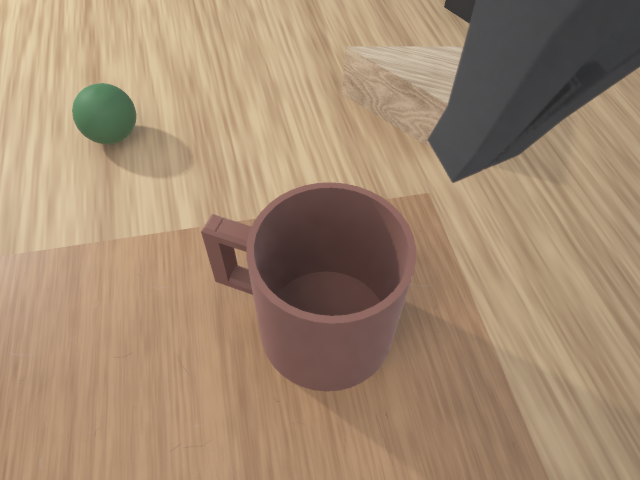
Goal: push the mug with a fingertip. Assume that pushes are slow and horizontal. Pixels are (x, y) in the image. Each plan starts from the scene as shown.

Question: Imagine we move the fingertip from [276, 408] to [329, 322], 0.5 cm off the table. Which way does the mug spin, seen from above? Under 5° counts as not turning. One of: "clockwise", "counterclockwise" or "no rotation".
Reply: counterclockwise

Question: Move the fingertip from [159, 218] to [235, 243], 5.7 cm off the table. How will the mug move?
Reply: It slides along with almost no turn.

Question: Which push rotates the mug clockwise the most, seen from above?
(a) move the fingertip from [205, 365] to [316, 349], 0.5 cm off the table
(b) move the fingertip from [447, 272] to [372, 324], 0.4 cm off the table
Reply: (b)

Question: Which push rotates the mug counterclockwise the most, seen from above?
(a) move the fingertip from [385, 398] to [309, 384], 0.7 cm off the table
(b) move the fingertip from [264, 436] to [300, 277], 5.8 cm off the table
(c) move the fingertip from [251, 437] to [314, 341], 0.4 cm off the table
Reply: (c)
